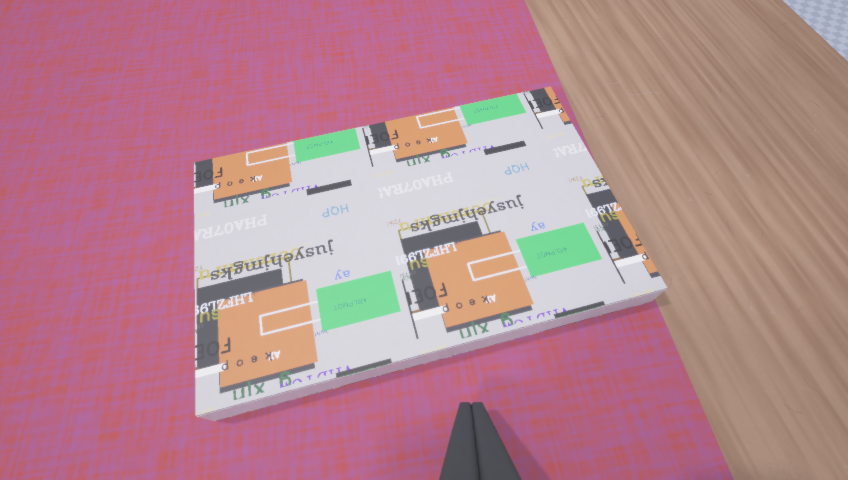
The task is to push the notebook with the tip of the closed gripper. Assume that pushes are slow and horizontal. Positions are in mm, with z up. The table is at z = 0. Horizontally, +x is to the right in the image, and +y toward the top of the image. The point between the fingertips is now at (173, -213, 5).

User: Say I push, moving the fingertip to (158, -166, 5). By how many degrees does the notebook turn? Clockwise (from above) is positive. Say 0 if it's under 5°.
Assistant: 0
